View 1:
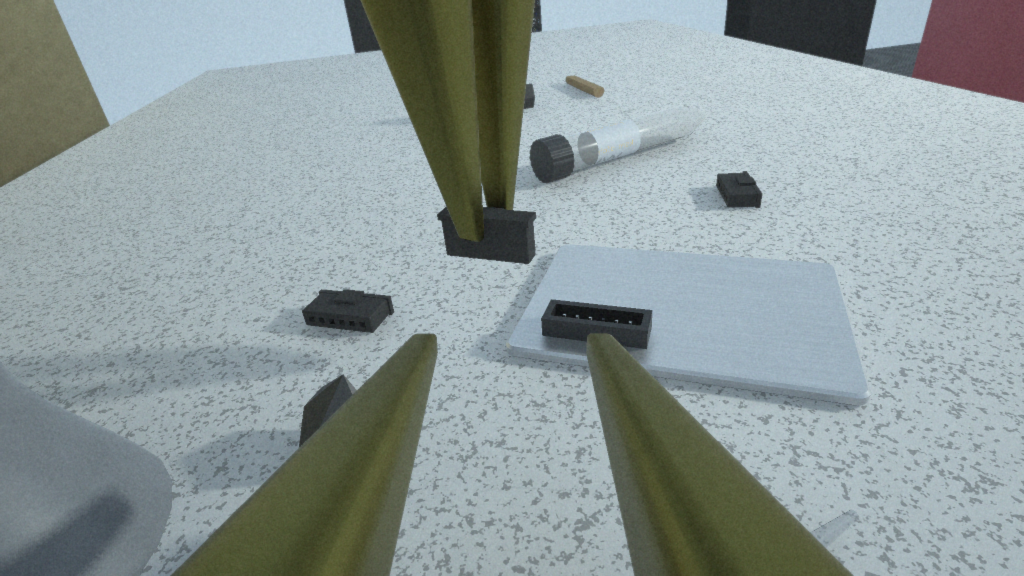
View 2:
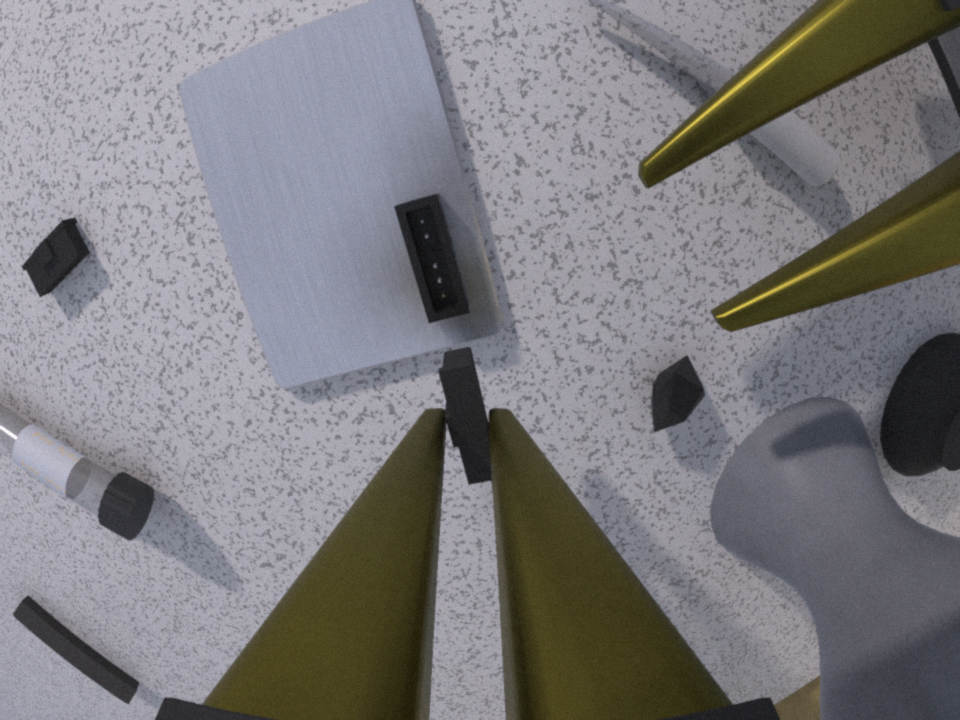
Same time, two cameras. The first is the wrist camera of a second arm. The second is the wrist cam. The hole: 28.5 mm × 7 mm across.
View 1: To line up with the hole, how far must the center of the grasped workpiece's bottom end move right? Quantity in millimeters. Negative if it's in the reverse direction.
32
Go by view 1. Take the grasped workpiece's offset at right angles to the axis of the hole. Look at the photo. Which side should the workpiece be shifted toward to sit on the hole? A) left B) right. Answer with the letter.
B
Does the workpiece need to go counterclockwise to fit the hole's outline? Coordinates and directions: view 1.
Yes
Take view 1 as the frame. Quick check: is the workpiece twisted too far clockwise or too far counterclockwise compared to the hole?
clockwise
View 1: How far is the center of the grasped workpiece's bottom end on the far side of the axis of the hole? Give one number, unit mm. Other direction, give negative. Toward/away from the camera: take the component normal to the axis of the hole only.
9
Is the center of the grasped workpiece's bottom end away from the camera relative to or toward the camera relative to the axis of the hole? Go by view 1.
away
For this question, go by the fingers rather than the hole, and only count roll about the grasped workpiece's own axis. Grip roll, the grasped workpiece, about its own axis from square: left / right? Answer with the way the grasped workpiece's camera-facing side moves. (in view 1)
right
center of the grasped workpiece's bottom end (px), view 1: [490, 255]
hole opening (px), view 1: [596, 314]
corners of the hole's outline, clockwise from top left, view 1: [555, 303], [644, 313], [641, 325], [550, 315]
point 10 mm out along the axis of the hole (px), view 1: [596, 287]
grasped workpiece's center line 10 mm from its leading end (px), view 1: [487, 226]
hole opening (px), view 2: [432, 260]
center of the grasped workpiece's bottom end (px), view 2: [469, 400]
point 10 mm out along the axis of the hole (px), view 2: [429, 267]
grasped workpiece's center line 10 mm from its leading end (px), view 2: [469, 419]
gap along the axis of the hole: 19 mm
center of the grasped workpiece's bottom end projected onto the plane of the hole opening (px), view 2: [469, 372]
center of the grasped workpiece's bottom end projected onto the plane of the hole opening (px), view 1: [496, 305]
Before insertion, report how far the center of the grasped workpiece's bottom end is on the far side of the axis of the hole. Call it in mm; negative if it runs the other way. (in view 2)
30
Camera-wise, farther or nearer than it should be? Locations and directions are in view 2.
Farther
